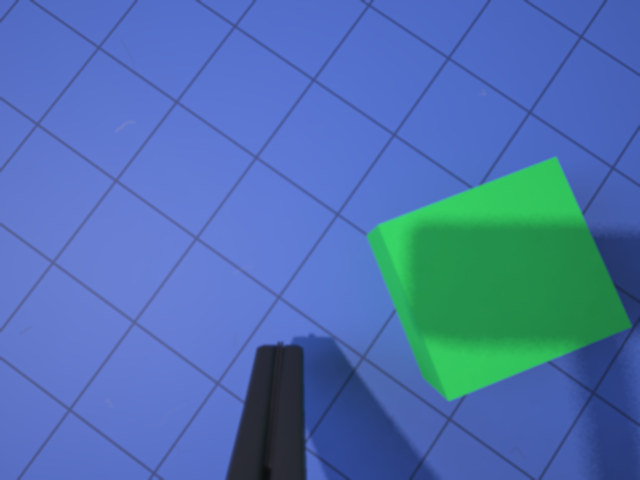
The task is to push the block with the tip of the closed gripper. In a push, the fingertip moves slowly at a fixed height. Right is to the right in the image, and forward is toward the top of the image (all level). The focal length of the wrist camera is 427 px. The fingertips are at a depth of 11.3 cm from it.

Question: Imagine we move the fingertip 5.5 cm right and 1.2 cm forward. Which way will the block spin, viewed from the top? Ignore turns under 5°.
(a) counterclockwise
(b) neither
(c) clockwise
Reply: a
